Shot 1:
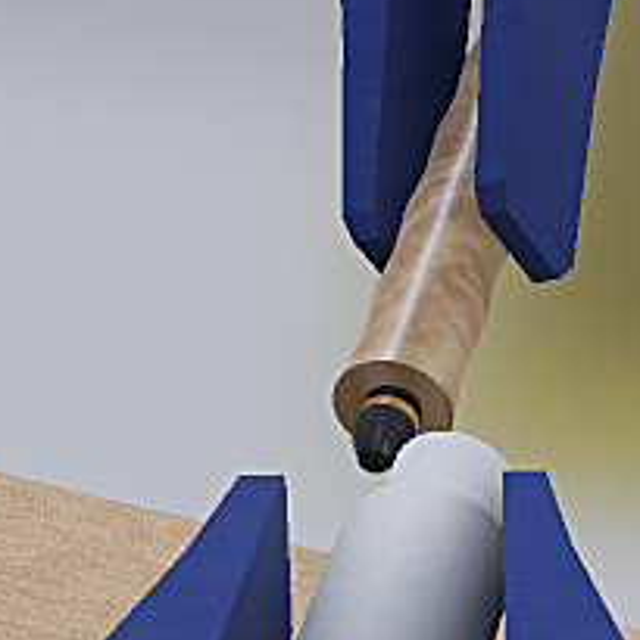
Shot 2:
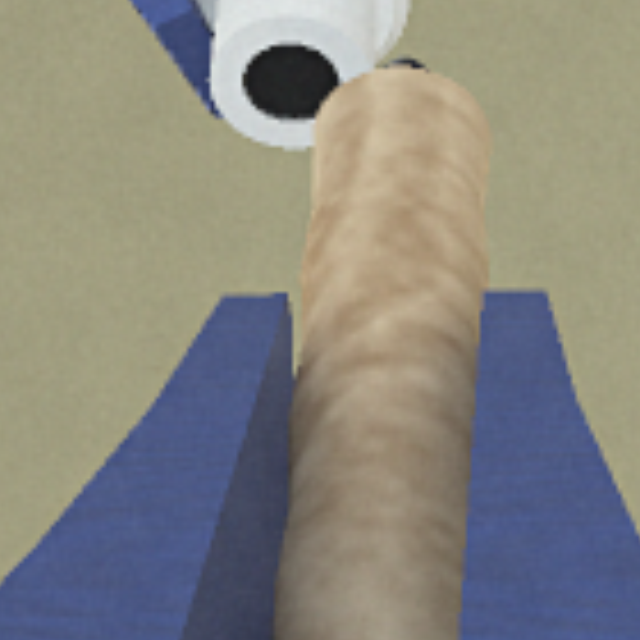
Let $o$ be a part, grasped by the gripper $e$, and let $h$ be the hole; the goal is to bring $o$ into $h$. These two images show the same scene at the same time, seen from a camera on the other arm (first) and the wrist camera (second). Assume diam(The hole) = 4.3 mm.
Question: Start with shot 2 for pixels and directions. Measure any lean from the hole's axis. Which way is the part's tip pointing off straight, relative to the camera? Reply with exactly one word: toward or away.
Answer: away

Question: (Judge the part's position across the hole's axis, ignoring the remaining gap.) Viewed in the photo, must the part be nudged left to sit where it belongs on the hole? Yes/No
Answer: Yes

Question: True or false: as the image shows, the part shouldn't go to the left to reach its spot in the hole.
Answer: False

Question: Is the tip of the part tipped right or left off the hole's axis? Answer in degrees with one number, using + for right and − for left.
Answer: 0

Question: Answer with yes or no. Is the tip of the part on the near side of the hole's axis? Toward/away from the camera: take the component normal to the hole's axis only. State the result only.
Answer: yes

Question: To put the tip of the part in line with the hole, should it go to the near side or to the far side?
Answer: far side
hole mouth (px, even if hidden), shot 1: (454, 479)
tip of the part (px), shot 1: (373, 461)
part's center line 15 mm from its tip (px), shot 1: (425, 319)
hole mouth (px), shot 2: (291, 83)
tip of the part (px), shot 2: (405, 76)
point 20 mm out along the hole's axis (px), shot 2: (267, 362)
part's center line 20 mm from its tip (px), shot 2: (392, 344)
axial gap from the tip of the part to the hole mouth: 1.5 mm
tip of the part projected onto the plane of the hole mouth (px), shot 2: (405, 57)
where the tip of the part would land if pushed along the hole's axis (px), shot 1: (367, 476)

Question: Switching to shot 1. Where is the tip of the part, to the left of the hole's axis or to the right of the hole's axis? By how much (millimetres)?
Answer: 5.1 mm left
